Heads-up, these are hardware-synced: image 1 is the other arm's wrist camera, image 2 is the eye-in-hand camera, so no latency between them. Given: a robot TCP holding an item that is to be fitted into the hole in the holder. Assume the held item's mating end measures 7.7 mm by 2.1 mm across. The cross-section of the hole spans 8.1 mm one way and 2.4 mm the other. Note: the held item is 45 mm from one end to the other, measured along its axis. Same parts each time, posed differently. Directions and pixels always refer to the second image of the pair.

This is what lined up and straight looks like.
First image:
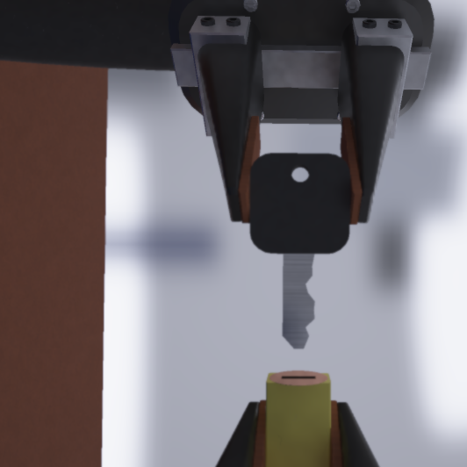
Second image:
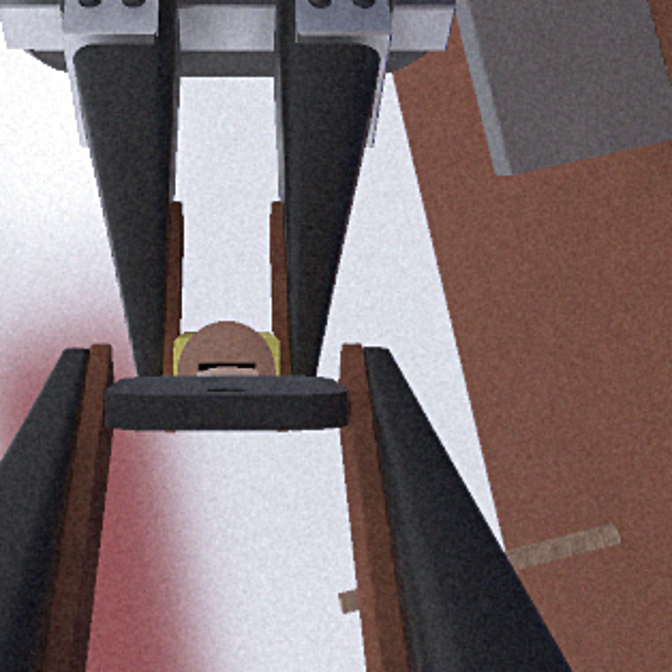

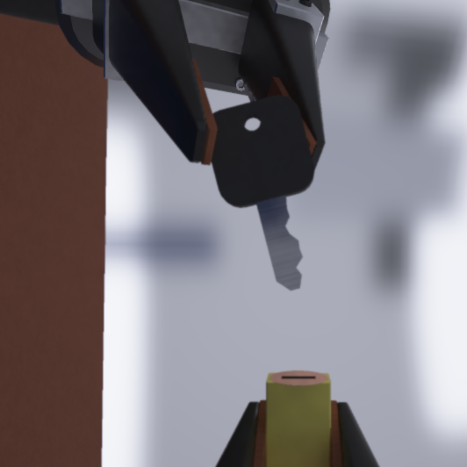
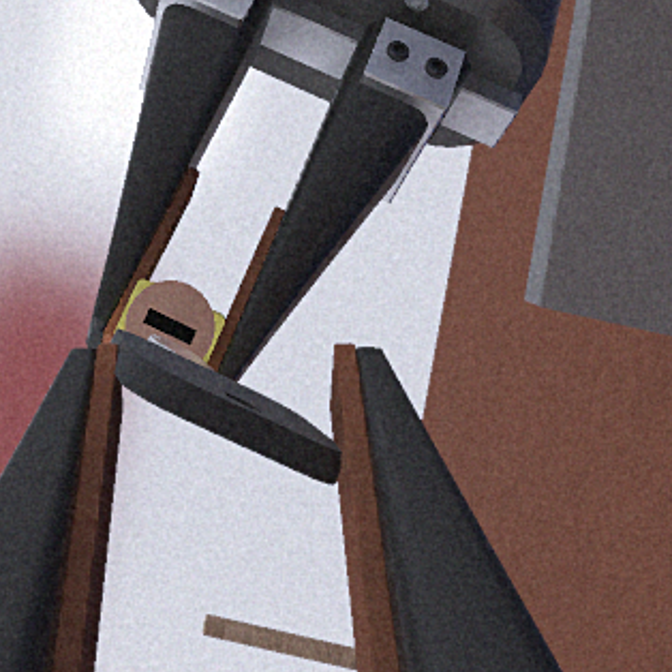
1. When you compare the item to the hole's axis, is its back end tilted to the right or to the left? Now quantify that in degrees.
right, 13°
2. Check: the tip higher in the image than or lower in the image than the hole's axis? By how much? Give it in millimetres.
lower, 1.9 mm
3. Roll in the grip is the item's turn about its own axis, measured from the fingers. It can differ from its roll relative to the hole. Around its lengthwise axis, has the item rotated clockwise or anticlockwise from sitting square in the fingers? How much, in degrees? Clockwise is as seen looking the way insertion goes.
clockwise, 26°
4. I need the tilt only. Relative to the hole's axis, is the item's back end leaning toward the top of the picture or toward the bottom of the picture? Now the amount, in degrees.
down, 7°
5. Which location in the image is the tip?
(162, 345)

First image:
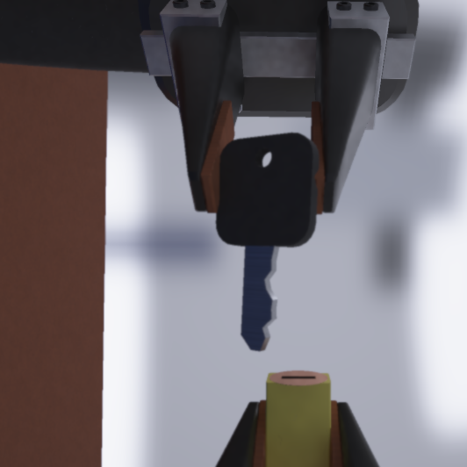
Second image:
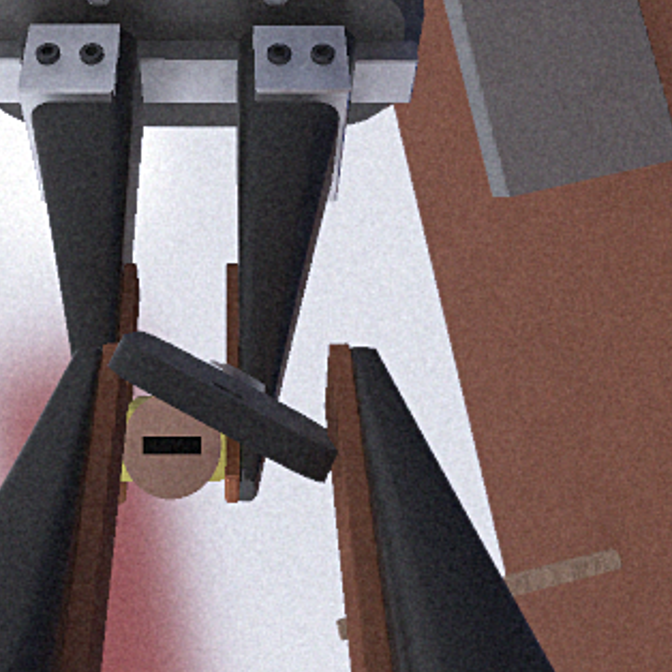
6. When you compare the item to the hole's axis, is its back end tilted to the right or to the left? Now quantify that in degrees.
left, 2°
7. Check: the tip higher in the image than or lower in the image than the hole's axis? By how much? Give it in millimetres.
higher, 9.4 mm
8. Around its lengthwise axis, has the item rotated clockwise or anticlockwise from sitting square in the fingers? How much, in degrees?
clockwise, 27°
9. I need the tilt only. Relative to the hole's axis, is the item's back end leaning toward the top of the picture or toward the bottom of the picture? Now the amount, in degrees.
down, 1°
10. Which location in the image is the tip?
(235, 376)

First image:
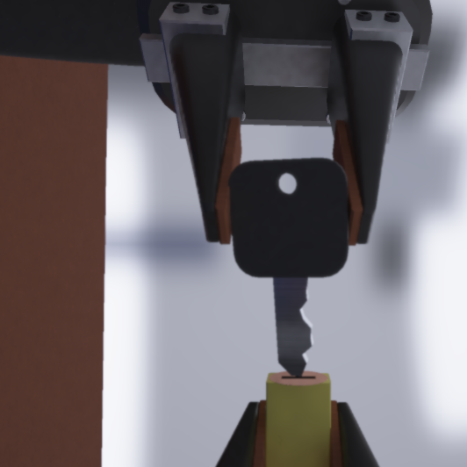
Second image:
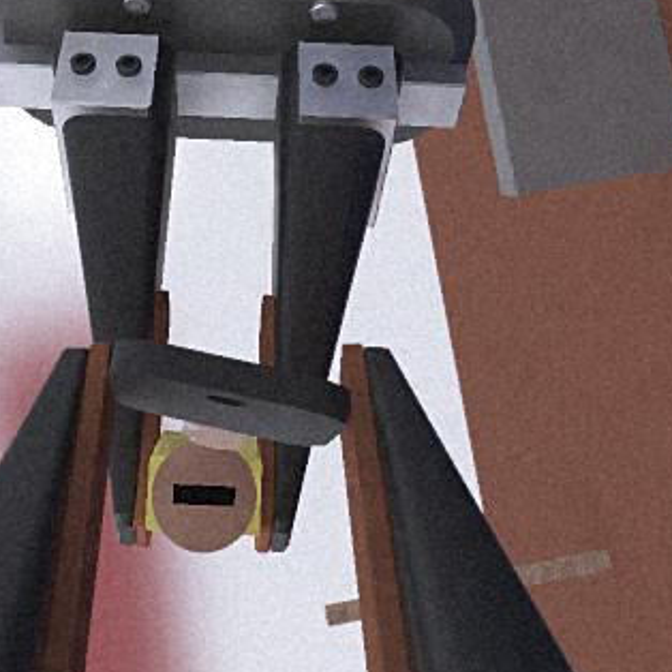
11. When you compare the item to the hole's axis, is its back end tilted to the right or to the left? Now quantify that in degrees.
right, 4°
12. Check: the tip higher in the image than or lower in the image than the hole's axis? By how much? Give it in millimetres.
higher, 7.2 mm
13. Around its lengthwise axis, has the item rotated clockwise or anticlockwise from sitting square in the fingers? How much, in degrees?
clockwise, 12°
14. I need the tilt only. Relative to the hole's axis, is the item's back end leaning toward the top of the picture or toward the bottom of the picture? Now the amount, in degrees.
up, 14°
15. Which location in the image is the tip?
(208, 438)

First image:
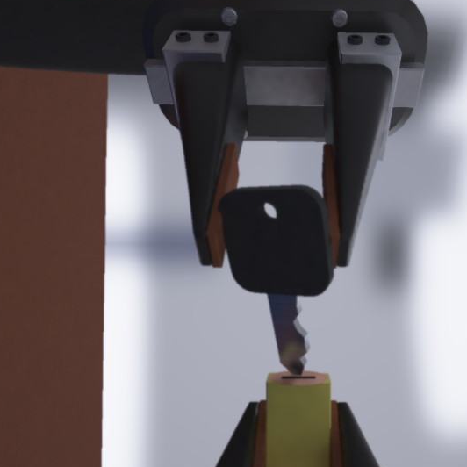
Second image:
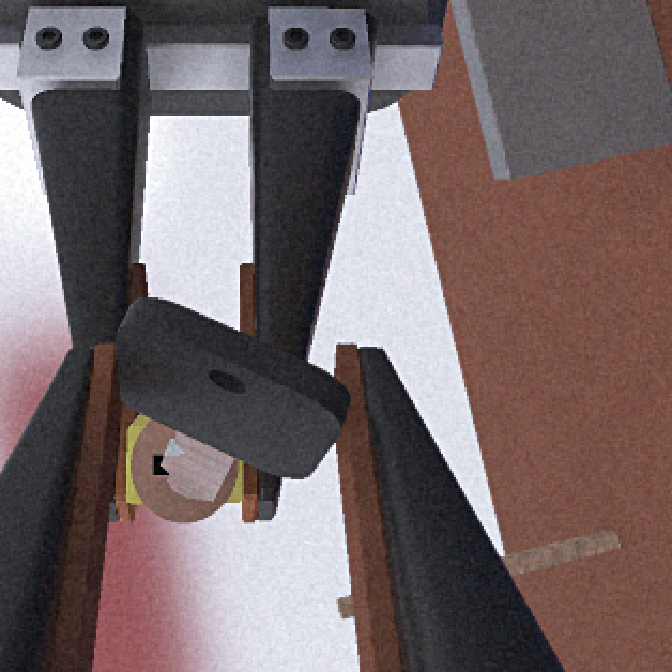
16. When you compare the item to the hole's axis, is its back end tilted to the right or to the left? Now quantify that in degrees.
right, 8°
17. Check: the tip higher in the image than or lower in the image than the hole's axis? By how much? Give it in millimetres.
lower, 2.5 mm
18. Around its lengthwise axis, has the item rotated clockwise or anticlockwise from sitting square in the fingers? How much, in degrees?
clockwise, 22°
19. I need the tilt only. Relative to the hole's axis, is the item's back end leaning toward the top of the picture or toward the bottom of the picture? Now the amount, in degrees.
up, 24°
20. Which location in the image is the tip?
(184, 486)

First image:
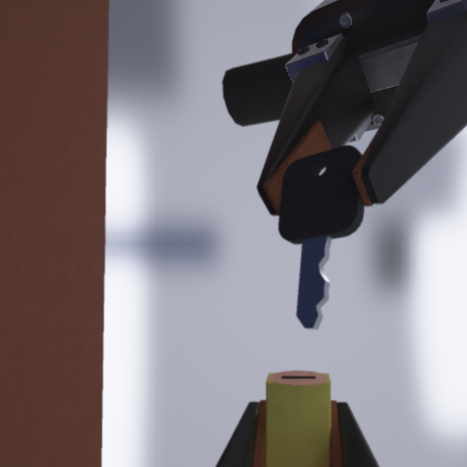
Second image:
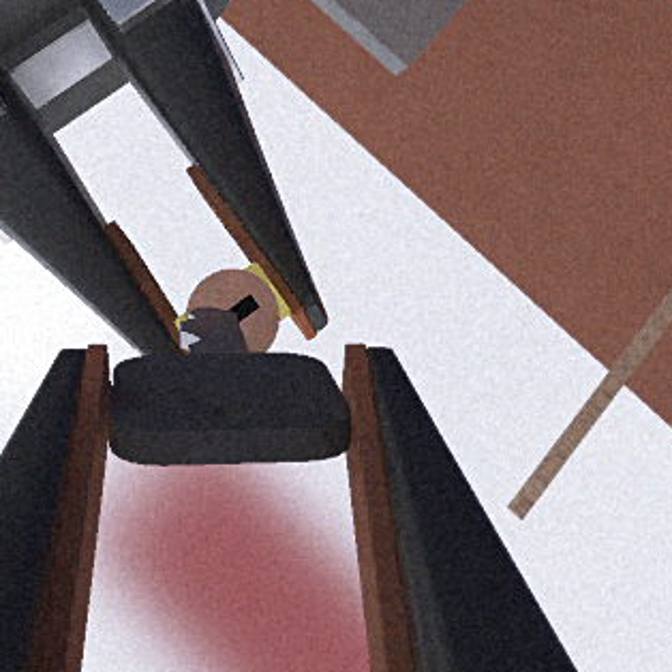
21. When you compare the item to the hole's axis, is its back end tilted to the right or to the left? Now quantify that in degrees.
right, 6°
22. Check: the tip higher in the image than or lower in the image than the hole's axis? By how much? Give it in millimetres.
0.0 mm
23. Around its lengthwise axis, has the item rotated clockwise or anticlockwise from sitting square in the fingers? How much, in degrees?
clockwise, 1°
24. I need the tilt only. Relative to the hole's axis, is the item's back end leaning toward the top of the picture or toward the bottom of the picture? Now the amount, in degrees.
down, 16°
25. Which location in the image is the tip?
(204, 315)
